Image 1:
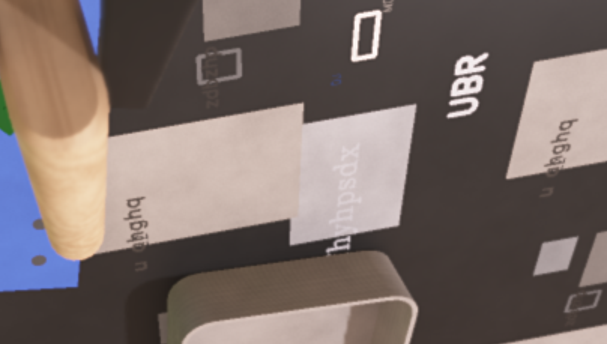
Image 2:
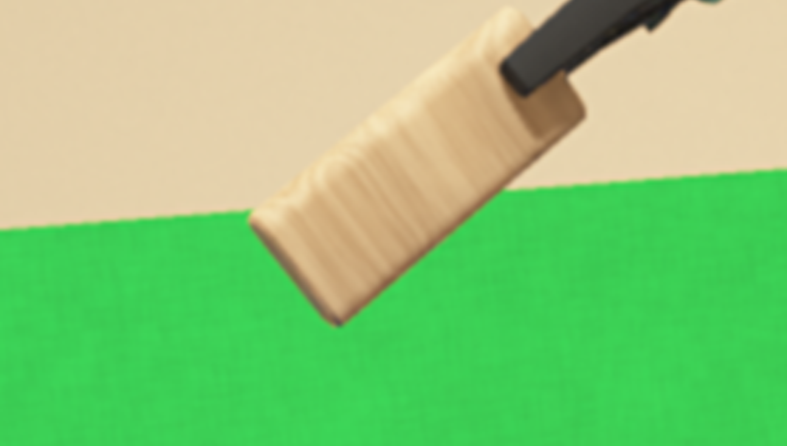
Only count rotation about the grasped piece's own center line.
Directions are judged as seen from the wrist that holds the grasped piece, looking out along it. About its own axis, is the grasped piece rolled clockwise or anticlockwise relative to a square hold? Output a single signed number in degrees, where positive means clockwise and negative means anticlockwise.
-18
